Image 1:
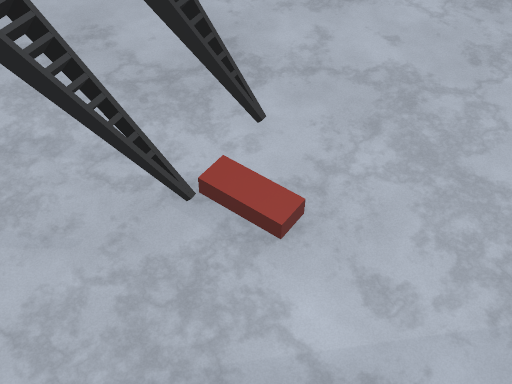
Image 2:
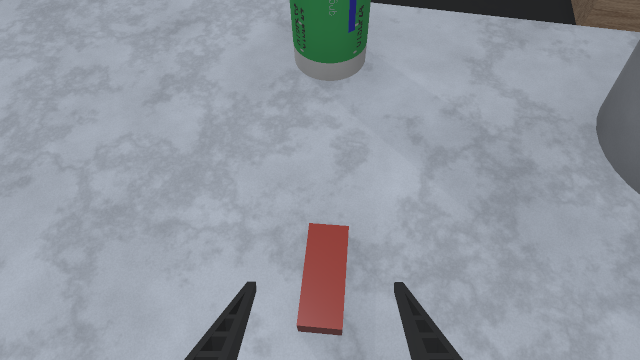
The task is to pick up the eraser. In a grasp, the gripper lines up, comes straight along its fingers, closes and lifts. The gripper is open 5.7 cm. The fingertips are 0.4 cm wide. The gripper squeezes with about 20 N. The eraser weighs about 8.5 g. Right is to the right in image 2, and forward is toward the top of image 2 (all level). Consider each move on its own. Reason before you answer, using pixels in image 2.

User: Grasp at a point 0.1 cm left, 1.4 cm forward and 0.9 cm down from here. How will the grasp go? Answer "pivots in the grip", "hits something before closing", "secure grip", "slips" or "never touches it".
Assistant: Open fingertips: [260, 262] and [386, 263]
Their height above the table: 1.7 cm
Way in: clear.
Between the pads: nothing. They close 0.6 cm to the side of it.
Answer: never touches it

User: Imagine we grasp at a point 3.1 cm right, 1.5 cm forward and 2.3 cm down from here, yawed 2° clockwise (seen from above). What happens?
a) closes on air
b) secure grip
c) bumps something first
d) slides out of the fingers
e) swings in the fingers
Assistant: Open fingertips: [330, 269] and [449, 272]
Their height above the table: 0.4 cm
Way in: a finger hits the eraser at [330, 288].
Answer: c

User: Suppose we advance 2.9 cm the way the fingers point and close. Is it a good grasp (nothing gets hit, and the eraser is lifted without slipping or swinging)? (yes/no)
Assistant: Open fingertips: [266, 254] and [384, 254]
Their height above the table: 0.8 cm
Way in: clear.
The fingers overlap it by 0.7 cm from their tips.
Width at the pads: 2.0 cm
Once gripped, the pads press on it about 5° from head-on.
Weight: about 8.5 g
Center of mass: [324, 276]
The pads can hold that.
Answer: yes

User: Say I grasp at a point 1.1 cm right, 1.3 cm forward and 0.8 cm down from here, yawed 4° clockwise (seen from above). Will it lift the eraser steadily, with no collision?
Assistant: Open fingertips: [285, 259] and [413, 267]
Their height above the table: 1.9 cm
Way in: clear.
Between the pads: nothing. They close 0.8 cm to the side of it.
Answer: No.

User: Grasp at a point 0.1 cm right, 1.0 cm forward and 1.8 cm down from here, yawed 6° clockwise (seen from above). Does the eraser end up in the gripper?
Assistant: Open fingertips: [266, 271] and [388, 283]
Their height above the table: 0.8 cm
Way in: clear.
The fingers overlap it by 0.7 cm from their tips.
Width at the pads: 1.9 cm
Once gripped, the pads press on it head-on.
Weight: about 8.5 g
Center of mass: [324, 276]
The pads can hold that.
Answer: Yes
